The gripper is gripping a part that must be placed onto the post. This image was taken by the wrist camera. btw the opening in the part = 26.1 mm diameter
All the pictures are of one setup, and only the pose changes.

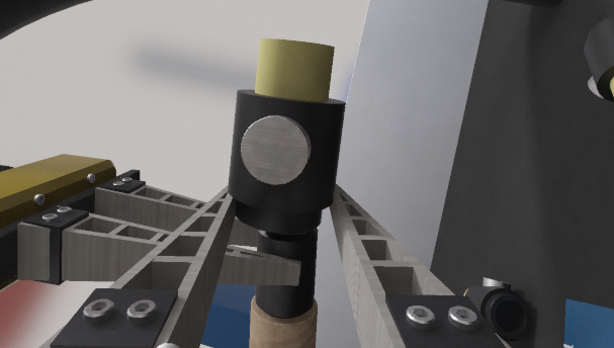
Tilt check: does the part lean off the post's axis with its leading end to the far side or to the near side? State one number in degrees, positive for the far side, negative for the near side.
0
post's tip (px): (288, 224)
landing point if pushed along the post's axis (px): (277, 228)

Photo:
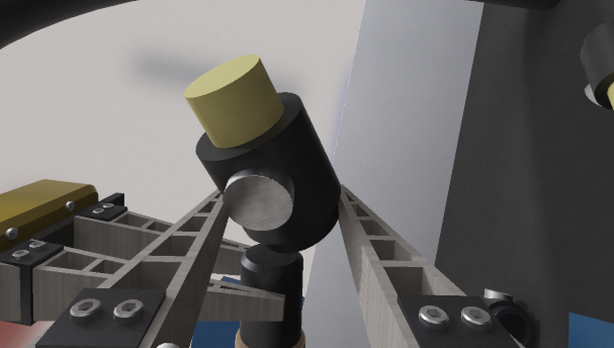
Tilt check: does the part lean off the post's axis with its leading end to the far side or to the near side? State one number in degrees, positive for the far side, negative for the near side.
20
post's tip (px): (272, 253)
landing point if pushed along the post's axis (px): (299, 248)

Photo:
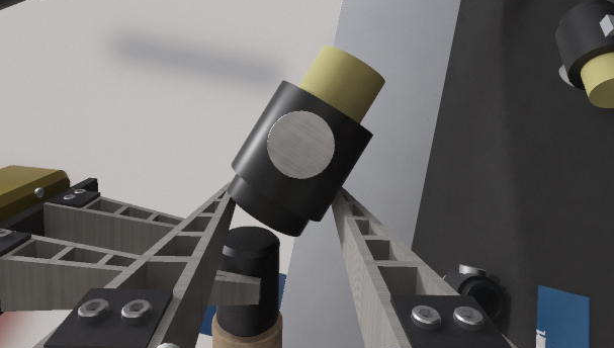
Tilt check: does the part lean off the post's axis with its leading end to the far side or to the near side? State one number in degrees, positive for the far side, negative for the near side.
-7
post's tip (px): (248, 237)
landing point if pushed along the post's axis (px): (263, 233)

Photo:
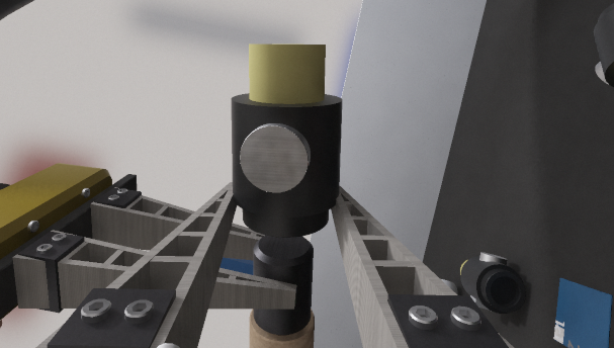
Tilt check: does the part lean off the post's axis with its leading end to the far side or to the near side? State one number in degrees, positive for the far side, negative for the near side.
-3
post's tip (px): (283, 244)
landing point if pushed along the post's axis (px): (284, 247)

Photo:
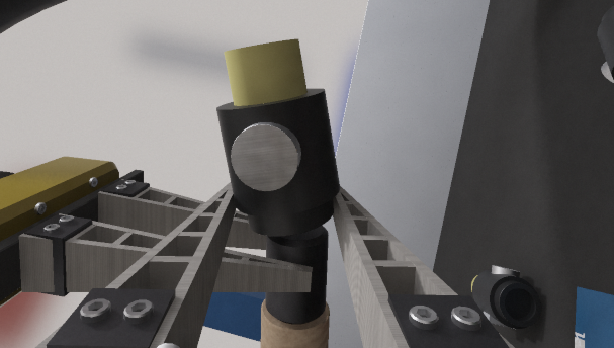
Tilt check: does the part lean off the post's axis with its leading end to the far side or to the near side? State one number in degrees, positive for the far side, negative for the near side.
0
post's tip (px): (297, 227)
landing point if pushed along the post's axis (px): (291, 227)

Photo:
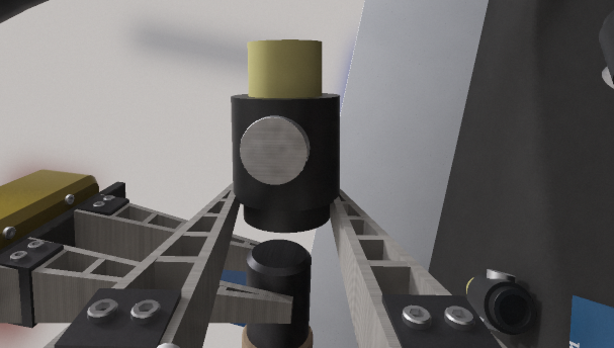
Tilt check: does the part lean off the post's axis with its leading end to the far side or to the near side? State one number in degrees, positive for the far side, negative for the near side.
-4
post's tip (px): (279, 252)
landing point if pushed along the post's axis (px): (286, 241)

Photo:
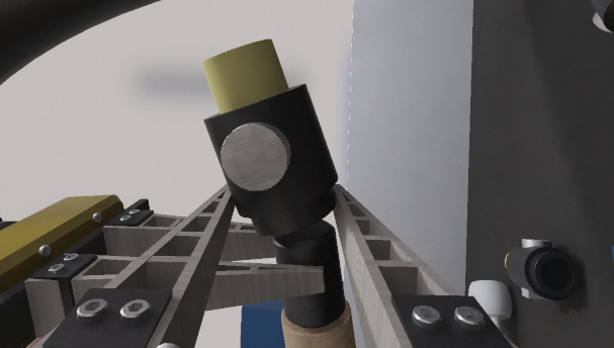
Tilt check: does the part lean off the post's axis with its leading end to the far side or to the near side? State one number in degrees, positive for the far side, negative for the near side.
-2
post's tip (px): (303, 229)
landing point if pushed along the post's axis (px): (297, 226)

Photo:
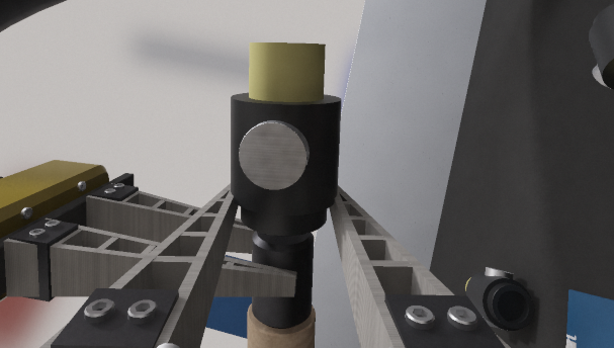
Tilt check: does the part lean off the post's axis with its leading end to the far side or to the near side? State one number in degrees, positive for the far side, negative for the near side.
0
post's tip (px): (283, 232)
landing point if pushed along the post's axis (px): (283, 232)
